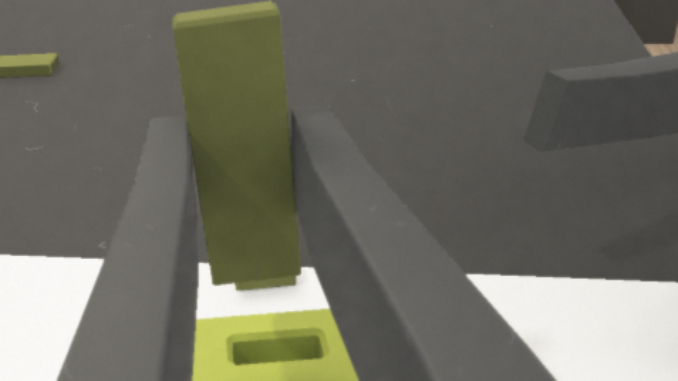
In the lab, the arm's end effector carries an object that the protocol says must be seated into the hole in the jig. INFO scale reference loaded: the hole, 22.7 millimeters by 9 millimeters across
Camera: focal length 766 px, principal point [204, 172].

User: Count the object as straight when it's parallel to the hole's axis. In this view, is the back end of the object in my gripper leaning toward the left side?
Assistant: Yes

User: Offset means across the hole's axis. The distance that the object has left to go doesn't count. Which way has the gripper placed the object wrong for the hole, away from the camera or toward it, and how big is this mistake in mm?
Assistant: Away from the camera, 1.2 mm.

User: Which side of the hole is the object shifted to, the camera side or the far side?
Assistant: The far side, 1.2 mm.

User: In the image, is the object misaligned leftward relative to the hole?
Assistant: Yes

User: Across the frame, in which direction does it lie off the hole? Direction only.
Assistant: left
